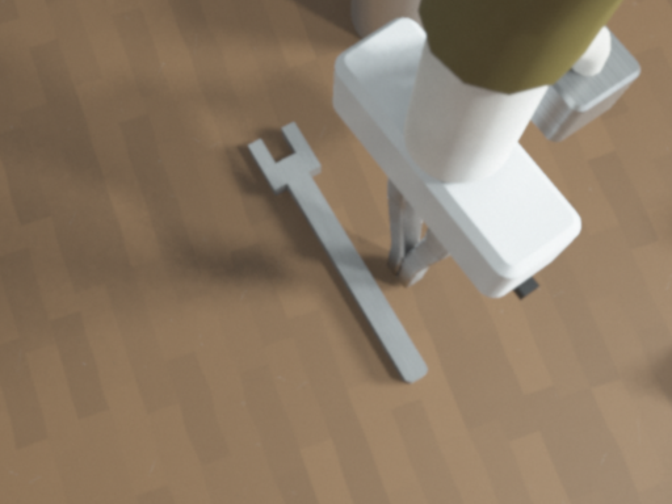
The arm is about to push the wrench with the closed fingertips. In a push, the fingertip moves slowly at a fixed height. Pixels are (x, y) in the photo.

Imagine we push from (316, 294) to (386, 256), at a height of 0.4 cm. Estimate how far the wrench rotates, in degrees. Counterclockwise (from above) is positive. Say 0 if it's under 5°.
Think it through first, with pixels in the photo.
In the photo, it goes mostly right.
The center of mass is at (335, 242).
The push's line passes below the center of mass.
Pushing right, below the center of mass, turns it counterclockwise.
Answer: 25
